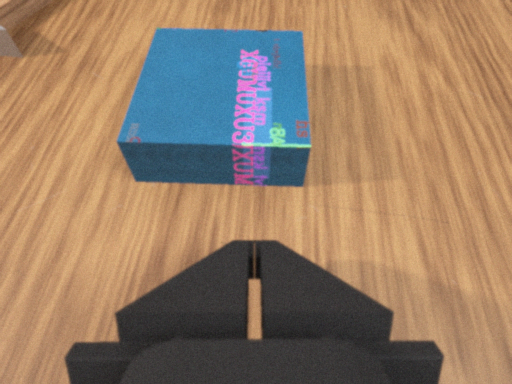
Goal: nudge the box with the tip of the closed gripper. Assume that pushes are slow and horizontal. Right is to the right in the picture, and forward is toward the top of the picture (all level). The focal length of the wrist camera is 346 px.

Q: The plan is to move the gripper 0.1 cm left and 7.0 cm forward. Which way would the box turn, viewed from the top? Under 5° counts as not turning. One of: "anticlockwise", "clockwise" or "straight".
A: anticlockwise
